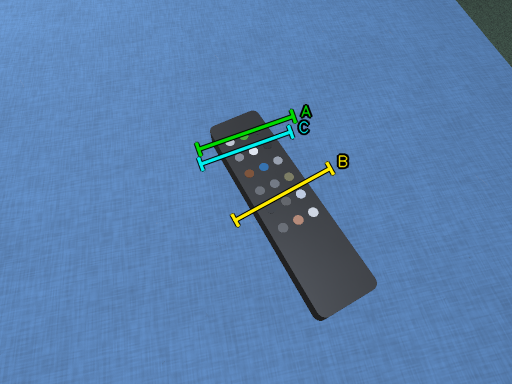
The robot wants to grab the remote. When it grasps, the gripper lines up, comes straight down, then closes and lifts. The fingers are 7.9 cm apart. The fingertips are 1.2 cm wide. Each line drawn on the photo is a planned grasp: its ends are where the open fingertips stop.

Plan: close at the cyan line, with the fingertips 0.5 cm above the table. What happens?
It's held firmly, and lifts cleanly.
